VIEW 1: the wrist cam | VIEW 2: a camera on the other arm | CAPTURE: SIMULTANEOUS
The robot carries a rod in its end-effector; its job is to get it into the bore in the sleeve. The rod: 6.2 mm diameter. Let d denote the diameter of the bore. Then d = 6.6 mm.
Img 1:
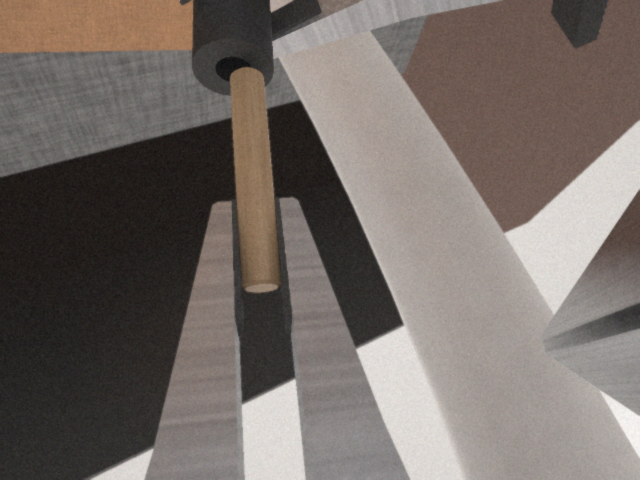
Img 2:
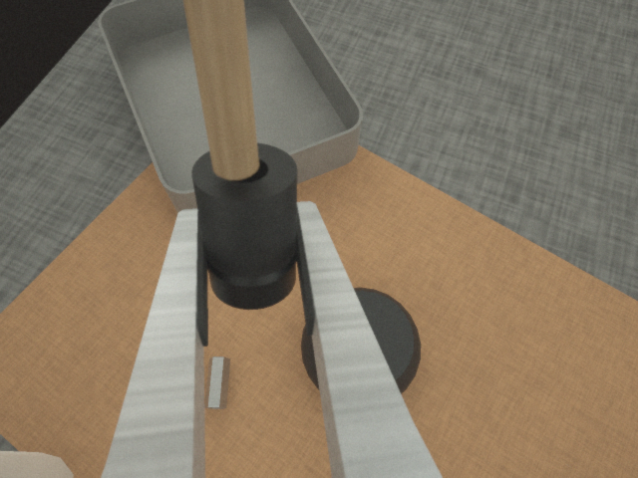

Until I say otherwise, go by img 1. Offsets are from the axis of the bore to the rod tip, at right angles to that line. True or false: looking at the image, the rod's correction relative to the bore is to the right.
False
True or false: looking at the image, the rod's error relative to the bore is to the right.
True
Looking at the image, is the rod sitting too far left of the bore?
No
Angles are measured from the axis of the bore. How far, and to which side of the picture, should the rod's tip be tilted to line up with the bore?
2° to the right
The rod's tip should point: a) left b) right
b
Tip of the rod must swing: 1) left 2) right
2
